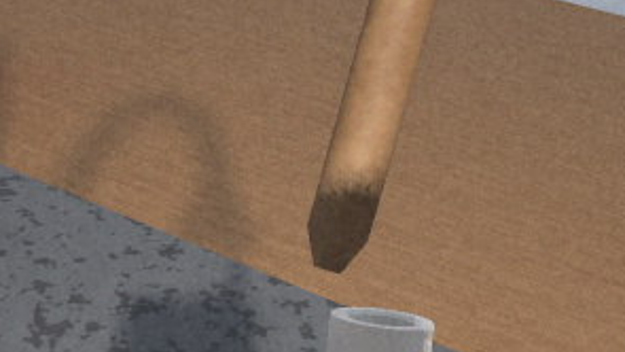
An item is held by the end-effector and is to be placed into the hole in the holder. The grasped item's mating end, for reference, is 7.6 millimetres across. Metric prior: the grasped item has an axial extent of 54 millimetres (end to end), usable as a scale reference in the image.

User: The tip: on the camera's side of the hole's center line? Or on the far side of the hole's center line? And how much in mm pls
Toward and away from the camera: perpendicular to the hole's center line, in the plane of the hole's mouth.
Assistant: Camera's side, 2 mm
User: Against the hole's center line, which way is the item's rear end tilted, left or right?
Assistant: Right
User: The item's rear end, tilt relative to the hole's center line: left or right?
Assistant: Right
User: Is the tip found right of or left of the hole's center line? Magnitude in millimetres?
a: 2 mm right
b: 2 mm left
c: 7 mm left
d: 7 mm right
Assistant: c
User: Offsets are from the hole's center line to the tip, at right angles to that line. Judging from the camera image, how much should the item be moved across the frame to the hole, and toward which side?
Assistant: 7 mm toward the right
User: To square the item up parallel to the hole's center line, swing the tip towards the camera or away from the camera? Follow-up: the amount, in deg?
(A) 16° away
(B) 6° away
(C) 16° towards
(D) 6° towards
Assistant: B
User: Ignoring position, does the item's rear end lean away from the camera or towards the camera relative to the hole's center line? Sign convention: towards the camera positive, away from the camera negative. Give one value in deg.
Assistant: -6
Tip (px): (327, 270)
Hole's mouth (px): (382, 317)
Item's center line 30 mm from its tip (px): (397, 20)
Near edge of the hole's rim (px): (382, 324)
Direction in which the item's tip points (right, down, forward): [-0.27, 0.96, 0.12]
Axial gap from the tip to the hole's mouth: 5 mm
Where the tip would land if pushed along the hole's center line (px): (322, 313)
